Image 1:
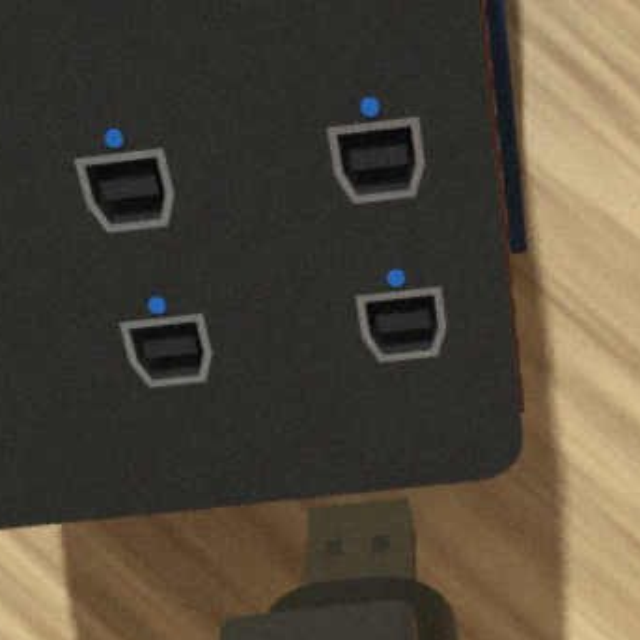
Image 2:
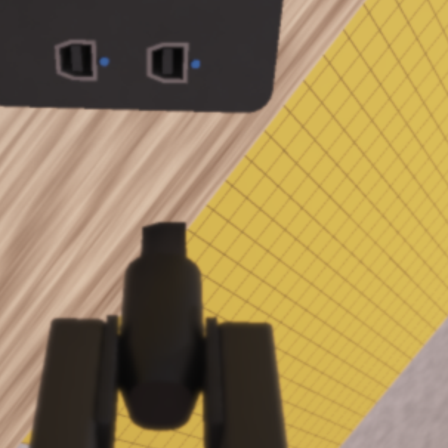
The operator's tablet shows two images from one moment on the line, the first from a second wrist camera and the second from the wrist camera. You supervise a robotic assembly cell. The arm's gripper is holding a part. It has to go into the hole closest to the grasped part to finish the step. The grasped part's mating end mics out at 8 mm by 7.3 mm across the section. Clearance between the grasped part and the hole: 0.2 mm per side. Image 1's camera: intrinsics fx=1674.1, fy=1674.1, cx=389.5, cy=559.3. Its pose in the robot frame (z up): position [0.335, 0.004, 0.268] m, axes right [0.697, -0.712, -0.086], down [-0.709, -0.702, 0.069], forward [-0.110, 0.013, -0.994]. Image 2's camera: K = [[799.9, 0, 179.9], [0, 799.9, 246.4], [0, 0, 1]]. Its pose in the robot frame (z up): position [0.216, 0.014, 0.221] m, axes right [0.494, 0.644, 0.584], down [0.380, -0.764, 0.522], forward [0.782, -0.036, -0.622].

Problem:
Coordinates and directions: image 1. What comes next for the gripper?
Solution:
It's lined up and straight, so slide it straight in.
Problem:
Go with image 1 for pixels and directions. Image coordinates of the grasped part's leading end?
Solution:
(365,536)
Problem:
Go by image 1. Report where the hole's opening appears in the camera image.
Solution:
(378,161)
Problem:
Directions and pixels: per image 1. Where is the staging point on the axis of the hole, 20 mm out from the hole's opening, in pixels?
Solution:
(375,249)
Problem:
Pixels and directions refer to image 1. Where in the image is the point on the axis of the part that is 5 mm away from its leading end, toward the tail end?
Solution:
(364,576)
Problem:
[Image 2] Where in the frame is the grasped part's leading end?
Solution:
(163,239)
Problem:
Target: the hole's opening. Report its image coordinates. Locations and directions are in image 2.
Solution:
(167,62)
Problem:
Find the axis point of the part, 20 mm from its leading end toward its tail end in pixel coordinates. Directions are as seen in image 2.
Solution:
(162,322)
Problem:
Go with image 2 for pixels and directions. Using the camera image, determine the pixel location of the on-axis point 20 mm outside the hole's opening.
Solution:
(166,104)
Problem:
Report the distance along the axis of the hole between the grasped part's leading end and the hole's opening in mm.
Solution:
67.2 mm
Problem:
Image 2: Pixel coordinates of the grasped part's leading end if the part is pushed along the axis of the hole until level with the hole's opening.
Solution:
(168,62)
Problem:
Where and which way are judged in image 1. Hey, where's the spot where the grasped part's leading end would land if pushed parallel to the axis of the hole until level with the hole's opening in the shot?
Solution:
(378,160)
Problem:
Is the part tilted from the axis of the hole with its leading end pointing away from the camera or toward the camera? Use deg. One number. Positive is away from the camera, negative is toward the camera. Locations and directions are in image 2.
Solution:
0
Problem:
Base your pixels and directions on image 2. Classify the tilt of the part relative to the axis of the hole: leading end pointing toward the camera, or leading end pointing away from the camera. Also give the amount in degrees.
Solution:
0 degrees
